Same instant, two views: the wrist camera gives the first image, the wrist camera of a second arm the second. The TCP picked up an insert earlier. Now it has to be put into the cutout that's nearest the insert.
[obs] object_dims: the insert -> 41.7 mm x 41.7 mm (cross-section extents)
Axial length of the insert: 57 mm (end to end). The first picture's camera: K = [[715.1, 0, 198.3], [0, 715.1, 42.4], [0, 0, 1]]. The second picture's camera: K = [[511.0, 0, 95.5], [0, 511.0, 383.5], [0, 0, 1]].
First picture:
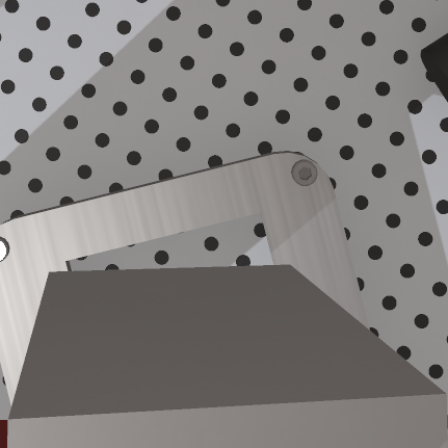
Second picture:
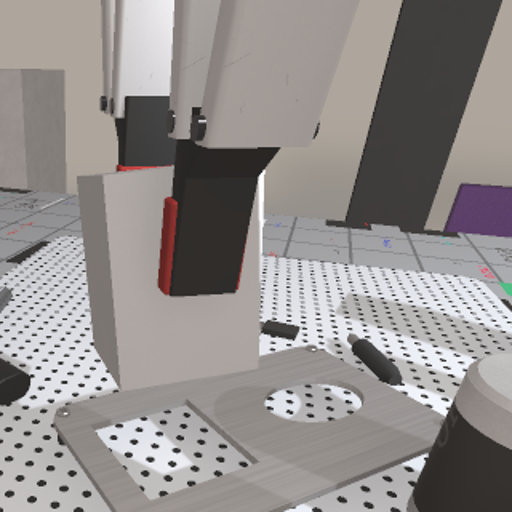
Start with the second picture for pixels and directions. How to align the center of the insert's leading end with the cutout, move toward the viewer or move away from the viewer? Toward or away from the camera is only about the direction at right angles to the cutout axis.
away

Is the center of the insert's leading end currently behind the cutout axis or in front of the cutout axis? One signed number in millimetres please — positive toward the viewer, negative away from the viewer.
3.0

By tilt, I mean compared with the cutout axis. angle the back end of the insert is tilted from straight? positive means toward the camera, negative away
-7°

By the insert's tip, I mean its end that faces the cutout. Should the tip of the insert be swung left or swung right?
It should be swung left.

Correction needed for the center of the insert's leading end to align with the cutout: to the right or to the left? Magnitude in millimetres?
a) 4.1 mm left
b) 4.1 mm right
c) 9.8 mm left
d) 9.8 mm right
b

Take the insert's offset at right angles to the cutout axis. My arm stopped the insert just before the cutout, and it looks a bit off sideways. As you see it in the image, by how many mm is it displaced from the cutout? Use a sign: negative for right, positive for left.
+4.1 mm

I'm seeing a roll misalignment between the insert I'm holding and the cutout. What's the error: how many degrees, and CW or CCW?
15° CW

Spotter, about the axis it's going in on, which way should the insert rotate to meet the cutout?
Counterclockwise
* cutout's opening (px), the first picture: (187, 335)
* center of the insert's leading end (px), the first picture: (171, 393)
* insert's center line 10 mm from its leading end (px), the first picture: (178, 419)
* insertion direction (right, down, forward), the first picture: [0.02, 0.01, 1.00]
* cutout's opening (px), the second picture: (171, 442)
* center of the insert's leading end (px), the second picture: (168, 356)
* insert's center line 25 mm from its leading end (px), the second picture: (164, 280)
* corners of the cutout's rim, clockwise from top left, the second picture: (90, 425), (186, 398), (259, 462), (150, 500)
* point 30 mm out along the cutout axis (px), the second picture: (179, 372)
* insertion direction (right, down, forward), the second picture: [-0.01, 0.85, 0.52]
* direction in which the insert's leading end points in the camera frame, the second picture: [0.10, 0.92, 0.39]
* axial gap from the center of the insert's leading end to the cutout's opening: 37.0 mm
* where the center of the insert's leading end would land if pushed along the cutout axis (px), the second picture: (159, 446)
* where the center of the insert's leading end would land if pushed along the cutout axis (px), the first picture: (181, 312)

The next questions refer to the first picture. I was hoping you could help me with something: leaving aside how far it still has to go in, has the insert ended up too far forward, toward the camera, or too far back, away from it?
forward

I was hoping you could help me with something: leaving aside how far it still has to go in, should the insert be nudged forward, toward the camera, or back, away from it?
back
